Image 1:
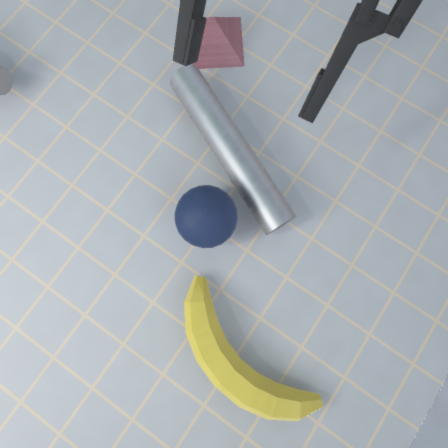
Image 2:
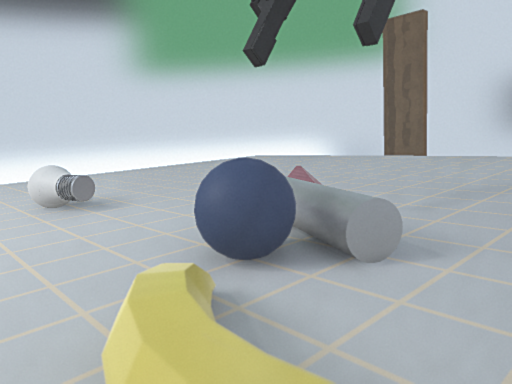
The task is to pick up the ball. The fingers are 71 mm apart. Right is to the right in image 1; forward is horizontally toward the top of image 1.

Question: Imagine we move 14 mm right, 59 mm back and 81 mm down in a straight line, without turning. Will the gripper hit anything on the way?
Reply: Yes
